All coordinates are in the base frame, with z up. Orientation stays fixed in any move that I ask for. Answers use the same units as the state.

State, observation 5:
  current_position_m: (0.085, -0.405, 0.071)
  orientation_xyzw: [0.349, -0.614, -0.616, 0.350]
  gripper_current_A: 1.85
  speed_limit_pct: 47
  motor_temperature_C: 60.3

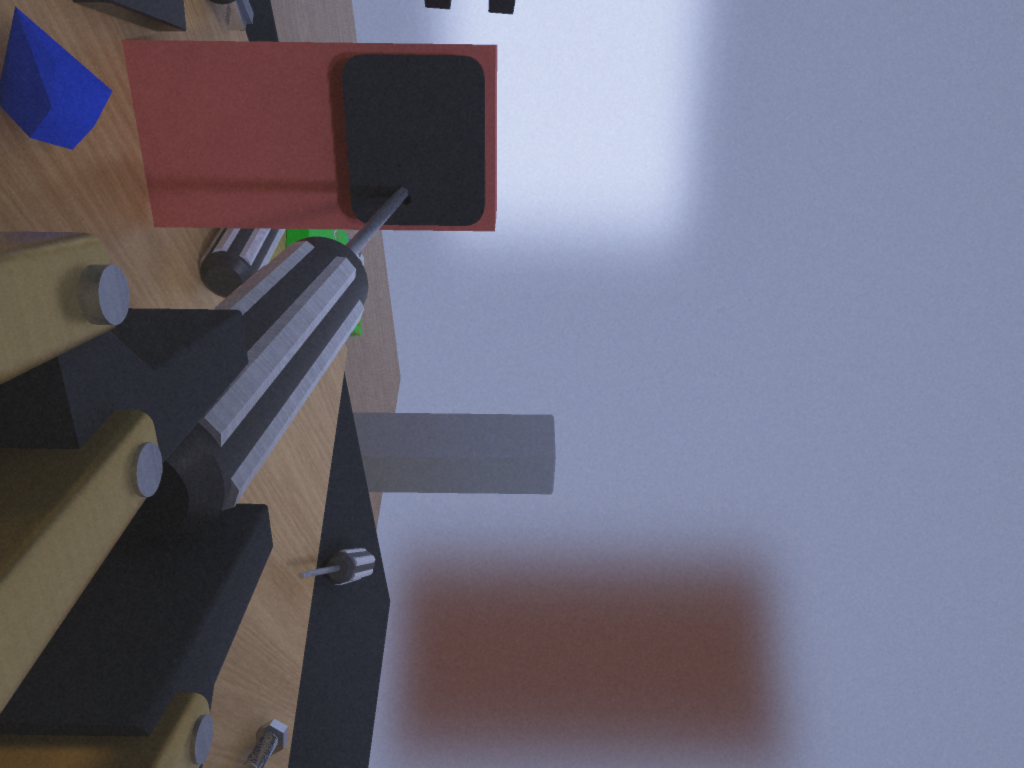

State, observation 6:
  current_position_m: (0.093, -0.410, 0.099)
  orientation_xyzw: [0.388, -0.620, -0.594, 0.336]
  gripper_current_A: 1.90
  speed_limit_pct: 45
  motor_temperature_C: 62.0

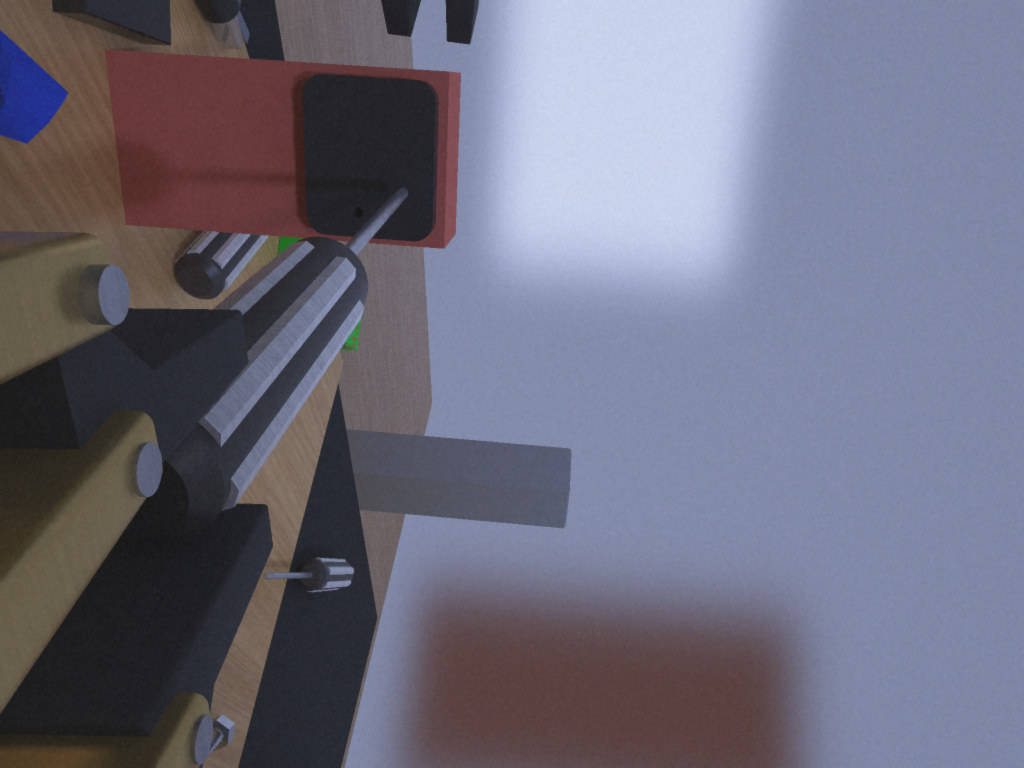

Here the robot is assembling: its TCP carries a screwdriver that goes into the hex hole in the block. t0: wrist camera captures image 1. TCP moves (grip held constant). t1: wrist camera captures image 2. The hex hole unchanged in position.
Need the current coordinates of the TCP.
(0.093, -0.410, 0.099)
